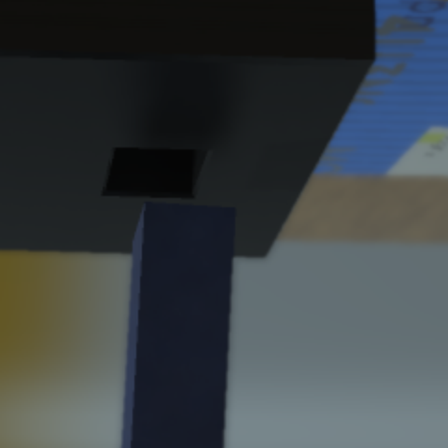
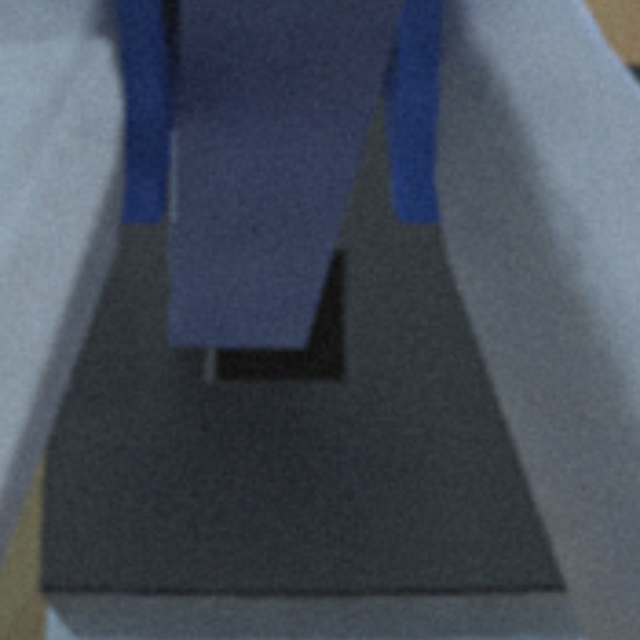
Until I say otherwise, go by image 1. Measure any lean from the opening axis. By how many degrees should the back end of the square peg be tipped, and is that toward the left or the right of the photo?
2°, toward the right.
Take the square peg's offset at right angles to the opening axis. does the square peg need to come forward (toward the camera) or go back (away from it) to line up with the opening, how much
forward, 1.8 mm
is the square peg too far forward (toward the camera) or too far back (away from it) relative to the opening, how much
too far back, 1.8 mm
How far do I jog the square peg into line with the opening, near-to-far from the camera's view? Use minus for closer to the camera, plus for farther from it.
-1.8 mm
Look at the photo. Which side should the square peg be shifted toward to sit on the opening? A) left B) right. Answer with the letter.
A
